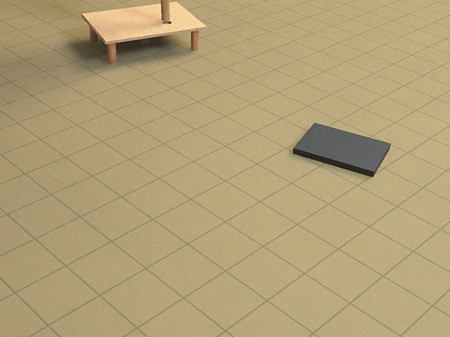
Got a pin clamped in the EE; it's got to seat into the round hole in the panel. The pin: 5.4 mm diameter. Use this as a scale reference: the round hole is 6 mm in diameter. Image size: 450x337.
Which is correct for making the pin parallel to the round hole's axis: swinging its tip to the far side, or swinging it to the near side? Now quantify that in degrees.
Can't tell exactly from this view: somewhere between 15° to the near side and 14° to the far side. A closer look or another angle would help.
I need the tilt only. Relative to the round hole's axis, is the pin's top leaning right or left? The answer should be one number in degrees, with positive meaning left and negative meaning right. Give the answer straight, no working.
+2
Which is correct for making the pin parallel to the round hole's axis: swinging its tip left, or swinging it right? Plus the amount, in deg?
Left, 2°
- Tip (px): (165, 19)
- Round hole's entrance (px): (166, 22)
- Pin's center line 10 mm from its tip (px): (165, 3)
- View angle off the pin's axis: 74°
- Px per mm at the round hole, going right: 1.6
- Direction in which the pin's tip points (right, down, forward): [0.00, 0.88, 0.48]
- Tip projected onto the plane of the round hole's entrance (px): (165, 22)
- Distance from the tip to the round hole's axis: 0.7 mm
